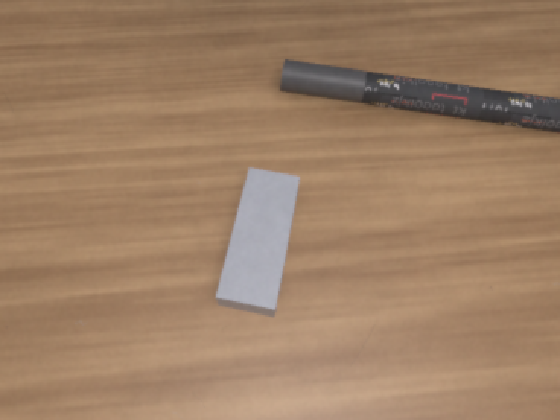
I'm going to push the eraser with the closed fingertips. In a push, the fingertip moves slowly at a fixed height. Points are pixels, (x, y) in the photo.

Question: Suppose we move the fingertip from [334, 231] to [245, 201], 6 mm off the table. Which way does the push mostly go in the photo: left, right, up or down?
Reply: left

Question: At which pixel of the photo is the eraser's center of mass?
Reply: [261, 237]

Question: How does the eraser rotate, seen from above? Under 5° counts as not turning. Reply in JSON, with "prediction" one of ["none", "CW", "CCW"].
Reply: {"prediction": "CCW"}
